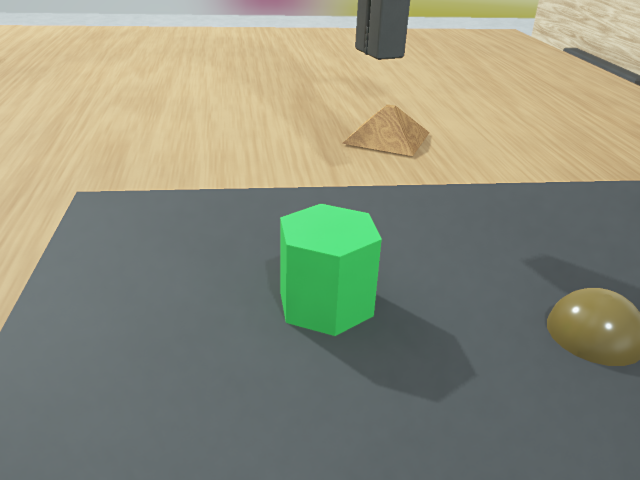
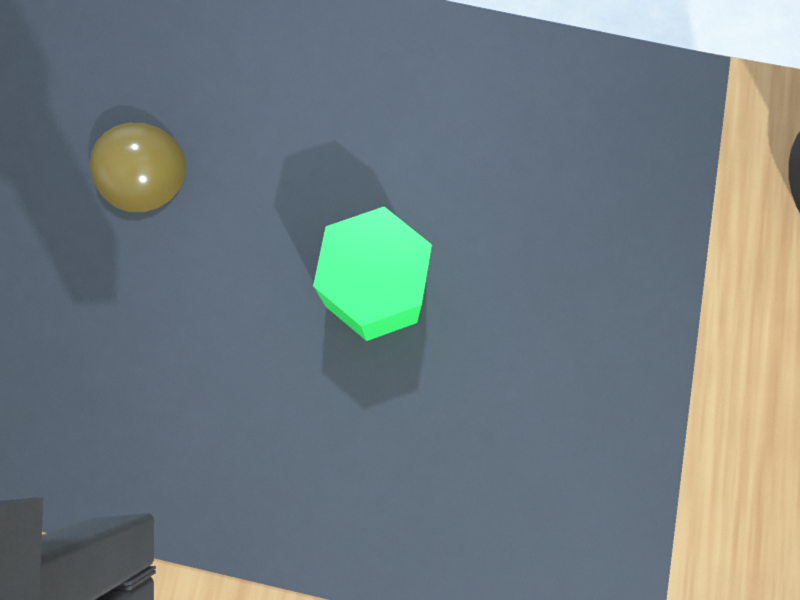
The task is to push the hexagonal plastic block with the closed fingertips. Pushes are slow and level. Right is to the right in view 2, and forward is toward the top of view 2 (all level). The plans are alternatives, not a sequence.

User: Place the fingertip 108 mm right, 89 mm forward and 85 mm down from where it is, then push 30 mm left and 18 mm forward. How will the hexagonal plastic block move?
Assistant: It slides, and turns counterclockwise by about 20° (seen from above).

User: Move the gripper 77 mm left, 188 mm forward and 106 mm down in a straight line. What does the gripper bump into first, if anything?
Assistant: The dome

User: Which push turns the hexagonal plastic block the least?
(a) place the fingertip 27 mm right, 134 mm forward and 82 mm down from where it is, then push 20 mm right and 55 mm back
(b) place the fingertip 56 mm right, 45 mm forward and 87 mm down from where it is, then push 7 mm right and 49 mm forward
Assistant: (b)

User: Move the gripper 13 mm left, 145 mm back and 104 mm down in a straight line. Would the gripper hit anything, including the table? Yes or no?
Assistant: Yes

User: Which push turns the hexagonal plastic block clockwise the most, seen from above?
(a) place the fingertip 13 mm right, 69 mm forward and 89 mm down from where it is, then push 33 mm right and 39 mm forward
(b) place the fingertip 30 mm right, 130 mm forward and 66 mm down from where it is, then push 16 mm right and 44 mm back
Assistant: (a)
